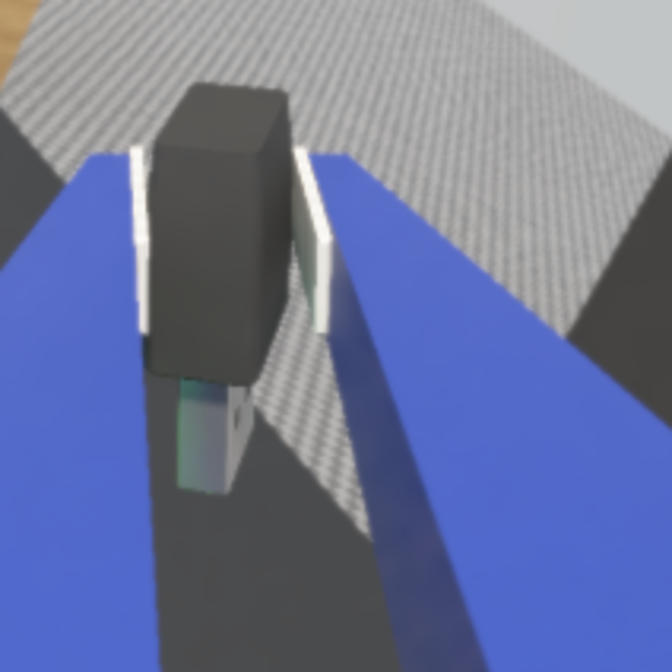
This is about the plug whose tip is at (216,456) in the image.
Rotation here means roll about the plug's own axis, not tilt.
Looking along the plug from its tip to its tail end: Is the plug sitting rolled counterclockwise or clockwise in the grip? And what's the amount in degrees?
counterclockwise, 16°
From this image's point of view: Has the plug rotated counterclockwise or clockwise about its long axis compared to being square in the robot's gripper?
clockwise
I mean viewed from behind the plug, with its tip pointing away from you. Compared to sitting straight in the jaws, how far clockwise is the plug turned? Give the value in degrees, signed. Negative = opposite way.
16
